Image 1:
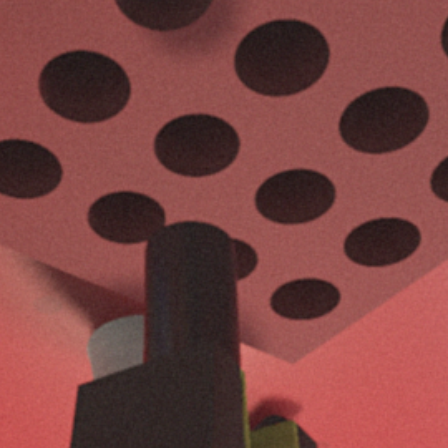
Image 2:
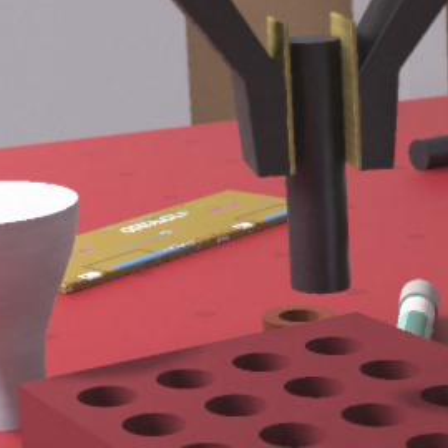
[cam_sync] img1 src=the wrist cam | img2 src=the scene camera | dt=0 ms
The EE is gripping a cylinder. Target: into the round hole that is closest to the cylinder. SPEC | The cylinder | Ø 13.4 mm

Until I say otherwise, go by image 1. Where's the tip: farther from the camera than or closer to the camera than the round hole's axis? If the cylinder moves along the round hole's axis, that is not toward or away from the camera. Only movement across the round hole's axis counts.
Closer
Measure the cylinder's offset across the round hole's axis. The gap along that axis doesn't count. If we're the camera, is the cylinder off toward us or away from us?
toward us
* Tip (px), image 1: (189, 251)
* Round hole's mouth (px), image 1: (196, 146)
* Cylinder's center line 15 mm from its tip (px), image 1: (191, 334)
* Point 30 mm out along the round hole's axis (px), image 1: (200, 292)
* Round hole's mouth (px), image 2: (315, 387)
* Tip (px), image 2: (320, 285)
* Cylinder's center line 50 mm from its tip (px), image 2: (310, 68)
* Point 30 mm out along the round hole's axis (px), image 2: (309, 259)
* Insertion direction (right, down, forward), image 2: [0.08, 0.99, 0.12]
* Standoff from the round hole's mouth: 23.7 mm
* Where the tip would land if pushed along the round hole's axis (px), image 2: (325, 385)
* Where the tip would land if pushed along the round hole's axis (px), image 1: (187, 138)
